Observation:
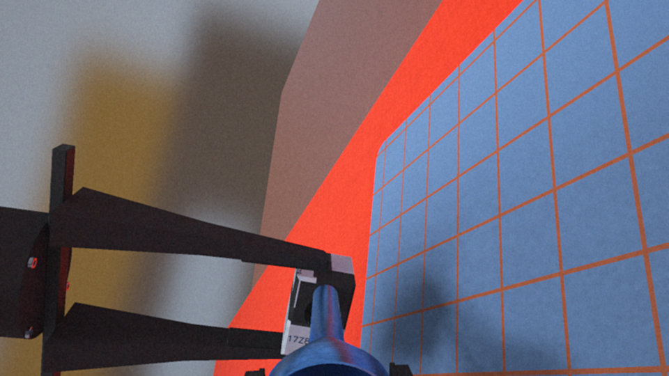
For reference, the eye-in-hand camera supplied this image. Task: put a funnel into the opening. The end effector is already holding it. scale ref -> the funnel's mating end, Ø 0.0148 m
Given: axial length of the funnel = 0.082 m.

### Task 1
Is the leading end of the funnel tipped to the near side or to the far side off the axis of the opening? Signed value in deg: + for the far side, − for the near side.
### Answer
0

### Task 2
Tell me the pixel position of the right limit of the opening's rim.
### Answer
(341, 314)

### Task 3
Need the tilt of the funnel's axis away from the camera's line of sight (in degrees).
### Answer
28°

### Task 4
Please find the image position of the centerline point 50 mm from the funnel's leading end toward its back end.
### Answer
(327, 359)

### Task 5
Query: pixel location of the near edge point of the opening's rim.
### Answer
(322, 297)

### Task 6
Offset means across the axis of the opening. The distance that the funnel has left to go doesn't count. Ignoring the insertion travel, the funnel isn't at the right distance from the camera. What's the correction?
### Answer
Move it farther from the camera.

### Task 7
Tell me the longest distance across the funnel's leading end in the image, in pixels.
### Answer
24 px

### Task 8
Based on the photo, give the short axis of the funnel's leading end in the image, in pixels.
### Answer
22 px

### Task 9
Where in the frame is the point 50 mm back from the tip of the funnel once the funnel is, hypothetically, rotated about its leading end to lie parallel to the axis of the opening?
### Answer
(327, 359)

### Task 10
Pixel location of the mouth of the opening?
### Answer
(322, 314)

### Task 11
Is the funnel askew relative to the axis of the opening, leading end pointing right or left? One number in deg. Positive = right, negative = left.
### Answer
0

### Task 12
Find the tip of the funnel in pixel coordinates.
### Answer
(325, 296)

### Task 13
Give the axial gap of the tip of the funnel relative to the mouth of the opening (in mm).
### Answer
3.0 mm

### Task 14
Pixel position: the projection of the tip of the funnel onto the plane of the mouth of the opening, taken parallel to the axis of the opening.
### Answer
(325, 293)
